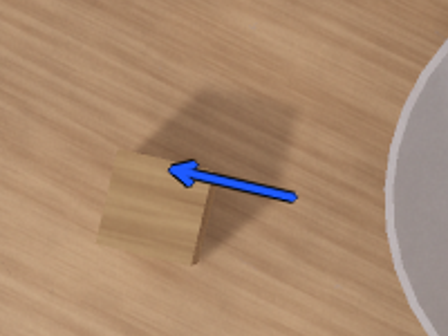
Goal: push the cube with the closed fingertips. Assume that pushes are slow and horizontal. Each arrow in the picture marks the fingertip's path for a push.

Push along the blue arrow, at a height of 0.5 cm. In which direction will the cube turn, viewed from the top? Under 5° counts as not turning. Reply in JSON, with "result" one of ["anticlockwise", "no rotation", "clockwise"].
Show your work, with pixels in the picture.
The push goes from [292, 197] to [174, 169].
In the picture, it goes mostly left.
The center of mass is at [159, 207]. Projected to the push's height, it's at [163, 208].
The push's line passes above the center of mass.
Pushing left, above the center of mass, turns it counterclockwise.
Answer: {"result": "anticlockwise"}
